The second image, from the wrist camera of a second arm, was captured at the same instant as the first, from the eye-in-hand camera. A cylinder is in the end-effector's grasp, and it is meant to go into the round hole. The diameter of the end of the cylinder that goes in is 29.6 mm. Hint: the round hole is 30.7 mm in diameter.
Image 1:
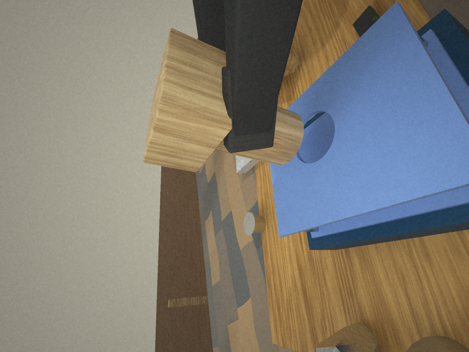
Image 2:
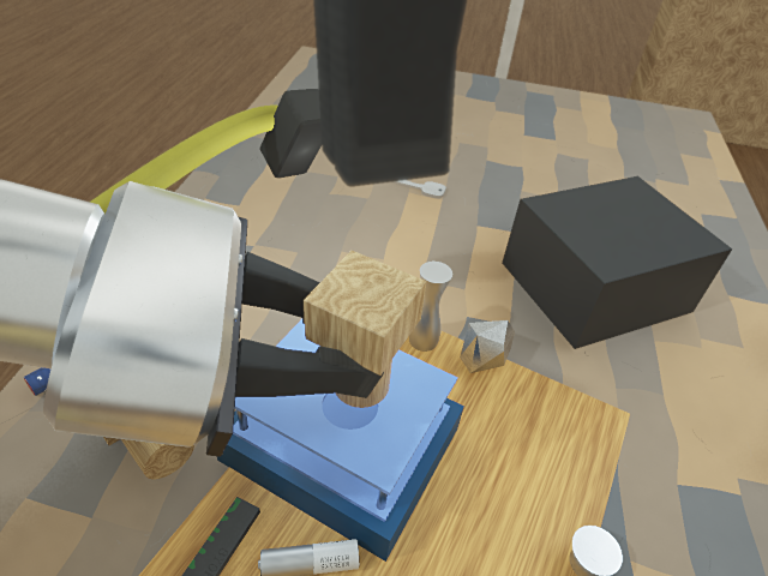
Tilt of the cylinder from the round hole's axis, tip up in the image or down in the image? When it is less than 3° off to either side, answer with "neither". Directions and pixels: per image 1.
neither
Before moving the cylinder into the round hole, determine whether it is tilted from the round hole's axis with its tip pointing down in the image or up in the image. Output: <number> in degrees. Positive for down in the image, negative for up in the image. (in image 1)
+1
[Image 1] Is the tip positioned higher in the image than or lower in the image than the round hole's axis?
lower
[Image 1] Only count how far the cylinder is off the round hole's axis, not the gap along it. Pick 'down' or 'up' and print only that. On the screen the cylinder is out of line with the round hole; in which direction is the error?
down
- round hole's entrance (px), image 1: (312, 137)
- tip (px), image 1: (284, 139)
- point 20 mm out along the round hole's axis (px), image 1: (285, 129)
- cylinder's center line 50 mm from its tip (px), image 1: (197, 113)
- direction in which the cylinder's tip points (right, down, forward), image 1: [0.89, 0.17, 0.43]
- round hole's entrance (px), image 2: (350, 405)
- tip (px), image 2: (361, 383)
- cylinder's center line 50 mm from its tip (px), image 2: (365, 318)
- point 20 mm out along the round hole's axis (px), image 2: (351, 382)
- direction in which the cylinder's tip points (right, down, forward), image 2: [-0.06, 0.73, 0.68]
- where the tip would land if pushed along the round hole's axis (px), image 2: (359, 404)
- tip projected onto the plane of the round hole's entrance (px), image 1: (308, 145)
